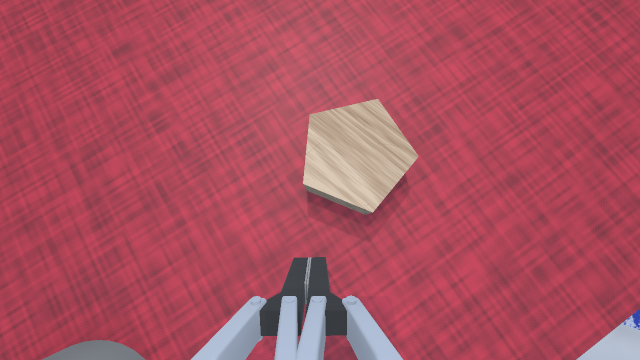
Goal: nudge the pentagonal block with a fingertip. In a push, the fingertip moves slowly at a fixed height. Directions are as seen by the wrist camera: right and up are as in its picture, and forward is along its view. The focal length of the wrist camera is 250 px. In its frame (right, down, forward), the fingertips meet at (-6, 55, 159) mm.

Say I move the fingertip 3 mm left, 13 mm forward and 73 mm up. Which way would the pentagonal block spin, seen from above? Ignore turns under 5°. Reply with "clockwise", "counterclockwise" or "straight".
clockwise
